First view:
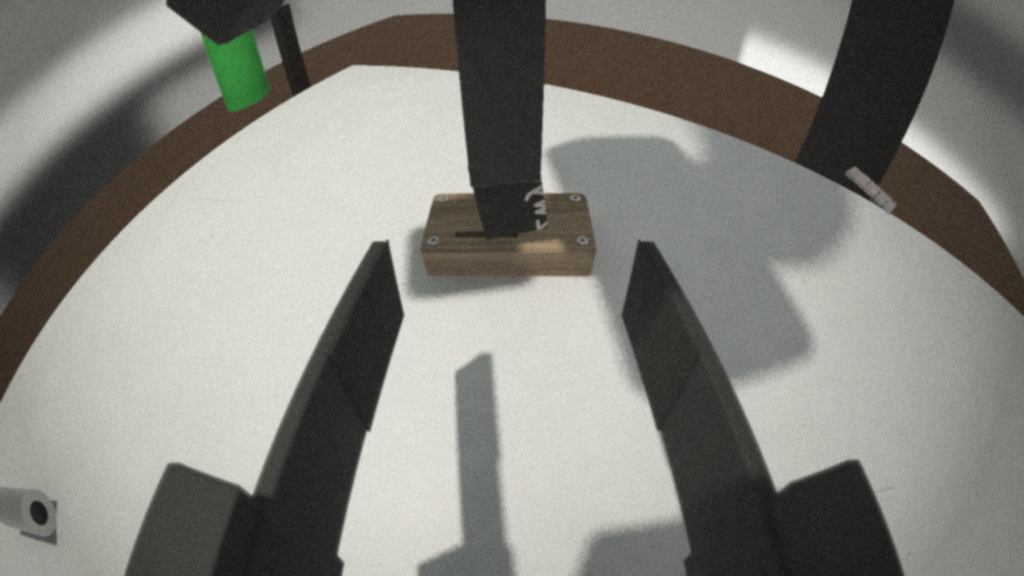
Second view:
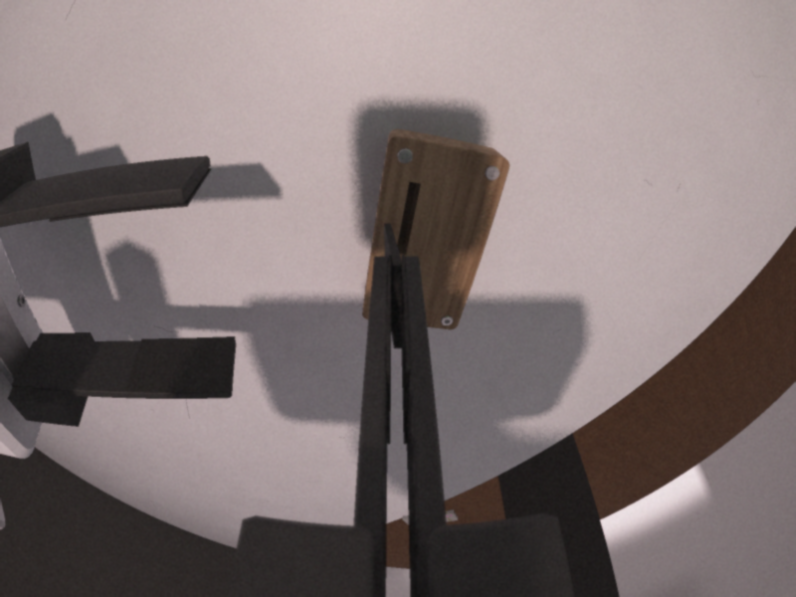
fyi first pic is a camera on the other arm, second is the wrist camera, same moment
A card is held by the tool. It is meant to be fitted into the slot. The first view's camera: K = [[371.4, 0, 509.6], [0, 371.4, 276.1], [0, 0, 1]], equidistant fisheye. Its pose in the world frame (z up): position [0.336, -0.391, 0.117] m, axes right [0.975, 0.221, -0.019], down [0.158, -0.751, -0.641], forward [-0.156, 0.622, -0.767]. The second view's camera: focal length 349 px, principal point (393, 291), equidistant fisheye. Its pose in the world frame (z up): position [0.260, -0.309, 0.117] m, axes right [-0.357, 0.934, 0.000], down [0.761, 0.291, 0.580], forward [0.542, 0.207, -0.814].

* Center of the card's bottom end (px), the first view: (516, 232)
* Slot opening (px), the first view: (486, 234)
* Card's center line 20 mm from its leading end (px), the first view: (508, 189)
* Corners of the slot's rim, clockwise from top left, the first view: (455, 231), (517, 231), (517, 237), (454, 237)
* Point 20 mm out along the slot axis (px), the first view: (482, 194)
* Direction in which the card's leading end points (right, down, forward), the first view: [0.16, 0.69, 0.71]
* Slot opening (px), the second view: (407, 219)
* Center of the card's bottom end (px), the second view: (387, 258)
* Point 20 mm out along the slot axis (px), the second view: (410, 249)
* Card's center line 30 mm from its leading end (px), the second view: (397, 305)
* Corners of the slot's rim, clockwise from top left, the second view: (409, 181), (421, 183), (406, 254), (395, 253)
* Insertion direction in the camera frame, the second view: [0.00, -0.58, 0.81]
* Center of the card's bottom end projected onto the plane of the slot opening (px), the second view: (388, 251)
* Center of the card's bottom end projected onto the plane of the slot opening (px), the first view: (516, 241)

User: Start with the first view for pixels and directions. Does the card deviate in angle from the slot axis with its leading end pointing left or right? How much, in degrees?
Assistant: Right, 8°

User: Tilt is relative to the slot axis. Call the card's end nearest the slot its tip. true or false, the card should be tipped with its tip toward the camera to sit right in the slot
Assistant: false

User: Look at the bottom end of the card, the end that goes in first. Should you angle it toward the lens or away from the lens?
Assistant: away

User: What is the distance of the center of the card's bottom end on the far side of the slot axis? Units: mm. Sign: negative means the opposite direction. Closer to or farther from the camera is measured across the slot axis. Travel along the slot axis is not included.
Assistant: -5.3

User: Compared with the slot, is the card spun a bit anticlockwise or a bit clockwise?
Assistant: anticlockwise

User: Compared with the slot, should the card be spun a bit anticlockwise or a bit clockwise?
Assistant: clockwise
